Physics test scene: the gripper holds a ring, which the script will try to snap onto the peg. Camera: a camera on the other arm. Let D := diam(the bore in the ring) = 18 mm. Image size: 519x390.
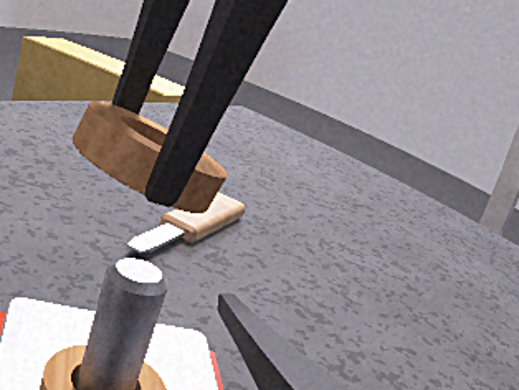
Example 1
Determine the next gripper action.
Swing the ring's rear end 13 deg to the left and 6 deg nearer to the camera, pivoting on its bottom. Move the ring 5.3 mm to the right. Then push it straight on.
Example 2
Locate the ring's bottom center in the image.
[140, 172]
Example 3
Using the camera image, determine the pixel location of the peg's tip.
[139, 270]
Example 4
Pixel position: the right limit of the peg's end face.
[161, 276]
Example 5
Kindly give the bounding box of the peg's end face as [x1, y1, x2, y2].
[116, 258, 162, 282]
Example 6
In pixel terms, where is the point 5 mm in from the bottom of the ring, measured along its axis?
[151, 151]
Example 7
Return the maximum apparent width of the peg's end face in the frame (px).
47 px
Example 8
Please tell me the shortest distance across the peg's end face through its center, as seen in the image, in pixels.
21 px
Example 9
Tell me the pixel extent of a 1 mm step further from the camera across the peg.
2.0
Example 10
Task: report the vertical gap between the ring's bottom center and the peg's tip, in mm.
22.0 mm
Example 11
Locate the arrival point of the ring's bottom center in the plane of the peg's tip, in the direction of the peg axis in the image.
[116, 264]
